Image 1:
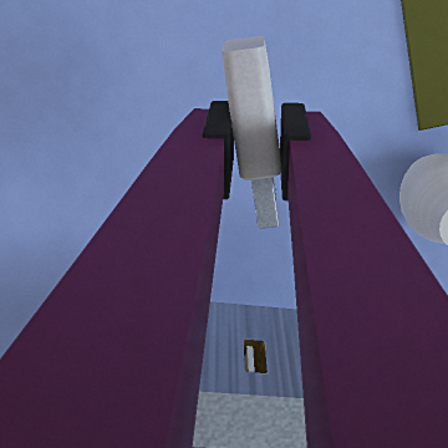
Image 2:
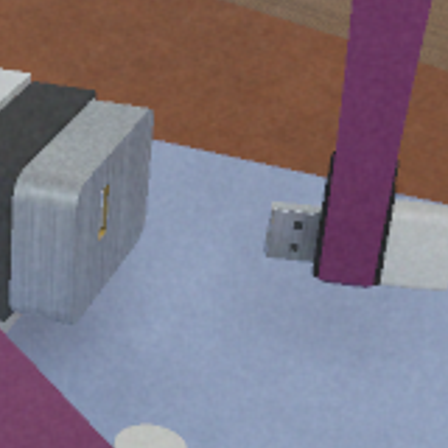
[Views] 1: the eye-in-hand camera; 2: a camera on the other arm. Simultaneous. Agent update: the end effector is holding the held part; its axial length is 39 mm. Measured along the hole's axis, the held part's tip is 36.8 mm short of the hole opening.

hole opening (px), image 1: [255, 355]
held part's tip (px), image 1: [268, 217]
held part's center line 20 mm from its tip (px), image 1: [256, 130]
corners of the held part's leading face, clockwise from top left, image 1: [258, 208], [278, 206], [279, 226], [258, 229]
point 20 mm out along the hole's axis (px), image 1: [268, 281]
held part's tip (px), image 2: [268, 229]
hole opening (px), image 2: [103, 211]
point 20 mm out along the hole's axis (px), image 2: [188, 228]
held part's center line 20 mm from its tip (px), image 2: [363, 239]
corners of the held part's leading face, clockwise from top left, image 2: [272, 200], [273, 208], [264, 257], [263, 249]
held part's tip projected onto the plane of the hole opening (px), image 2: [108, 199]
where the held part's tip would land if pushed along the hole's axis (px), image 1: [243, 360]
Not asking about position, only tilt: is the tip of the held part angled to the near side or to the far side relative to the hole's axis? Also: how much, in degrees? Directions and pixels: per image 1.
near side, 1°
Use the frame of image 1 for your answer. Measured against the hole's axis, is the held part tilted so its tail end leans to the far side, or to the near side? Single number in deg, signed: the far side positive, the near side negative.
1
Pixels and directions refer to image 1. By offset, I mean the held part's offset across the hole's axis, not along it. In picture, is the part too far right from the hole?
No
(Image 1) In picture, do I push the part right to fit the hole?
Yes
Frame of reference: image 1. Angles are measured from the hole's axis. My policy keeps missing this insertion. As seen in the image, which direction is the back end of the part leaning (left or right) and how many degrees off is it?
Left, 17 degrees
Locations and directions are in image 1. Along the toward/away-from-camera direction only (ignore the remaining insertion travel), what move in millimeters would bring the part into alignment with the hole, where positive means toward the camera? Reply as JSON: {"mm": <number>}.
{"mm": -2}
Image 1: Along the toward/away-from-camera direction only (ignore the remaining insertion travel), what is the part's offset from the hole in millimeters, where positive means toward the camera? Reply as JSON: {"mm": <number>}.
{"mm": 2}
